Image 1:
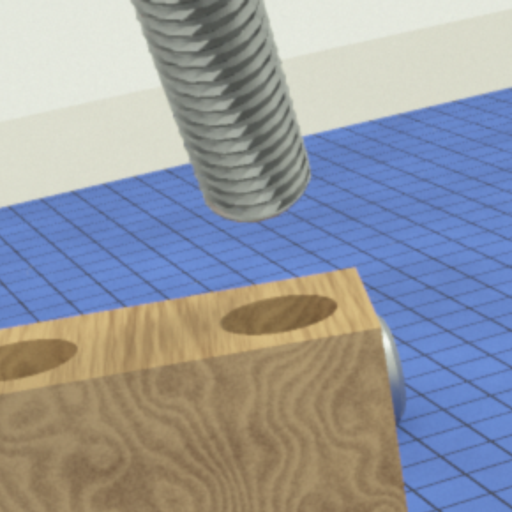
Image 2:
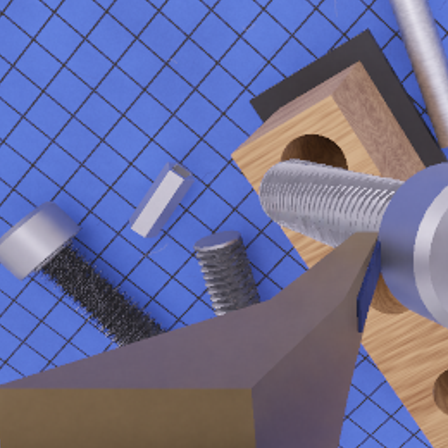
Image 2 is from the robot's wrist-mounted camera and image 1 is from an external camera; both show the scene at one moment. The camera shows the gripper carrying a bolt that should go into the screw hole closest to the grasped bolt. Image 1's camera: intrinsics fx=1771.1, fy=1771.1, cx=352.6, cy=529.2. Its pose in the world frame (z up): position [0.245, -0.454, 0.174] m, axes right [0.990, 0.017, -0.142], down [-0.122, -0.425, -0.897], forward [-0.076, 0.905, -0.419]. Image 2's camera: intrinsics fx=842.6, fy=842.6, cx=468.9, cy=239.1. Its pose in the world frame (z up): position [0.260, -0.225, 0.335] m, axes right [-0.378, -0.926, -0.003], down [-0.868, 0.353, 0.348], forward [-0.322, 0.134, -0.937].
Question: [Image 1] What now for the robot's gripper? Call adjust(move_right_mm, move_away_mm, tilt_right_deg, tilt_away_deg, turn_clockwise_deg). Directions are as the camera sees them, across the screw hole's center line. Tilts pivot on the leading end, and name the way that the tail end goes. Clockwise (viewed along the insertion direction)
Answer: adjust(-0.2, -2.9, 6, 32, 0)
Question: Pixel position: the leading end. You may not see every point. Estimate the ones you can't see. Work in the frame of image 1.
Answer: (257, 182)
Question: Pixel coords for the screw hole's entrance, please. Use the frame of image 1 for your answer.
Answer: (278, 314)
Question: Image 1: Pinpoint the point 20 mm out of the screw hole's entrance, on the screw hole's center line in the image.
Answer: (260, 205)
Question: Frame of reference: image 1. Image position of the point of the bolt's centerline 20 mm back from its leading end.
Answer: (230, 99)
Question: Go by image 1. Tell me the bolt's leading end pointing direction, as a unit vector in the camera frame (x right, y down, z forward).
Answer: [0.18, 0.52, 0.83]
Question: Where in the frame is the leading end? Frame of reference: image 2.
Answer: (290, 192)
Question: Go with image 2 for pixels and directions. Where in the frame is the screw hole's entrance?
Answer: (313, 167)
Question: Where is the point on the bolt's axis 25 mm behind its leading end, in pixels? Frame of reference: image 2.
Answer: (322, 202)
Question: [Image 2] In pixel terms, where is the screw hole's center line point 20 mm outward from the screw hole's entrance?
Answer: (302, 185)
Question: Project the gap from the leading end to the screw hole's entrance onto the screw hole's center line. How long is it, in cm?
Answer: 2.3 cm
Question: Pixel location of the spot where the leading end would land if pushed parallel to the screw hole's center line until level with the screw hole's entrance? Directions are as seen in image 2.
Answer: (305, 170)
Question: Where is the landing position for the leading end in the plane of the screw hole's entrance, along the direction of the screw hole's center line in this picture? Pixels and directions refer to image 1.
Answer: (278, 309)
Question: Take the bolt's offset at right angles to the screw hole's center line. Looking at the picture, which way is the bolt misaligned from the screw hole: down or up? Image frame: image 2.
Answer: Down
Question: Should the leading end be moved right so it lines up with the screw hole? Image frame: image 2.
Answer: Yes
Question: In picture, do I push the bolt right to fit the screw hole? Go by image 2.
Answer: Yes
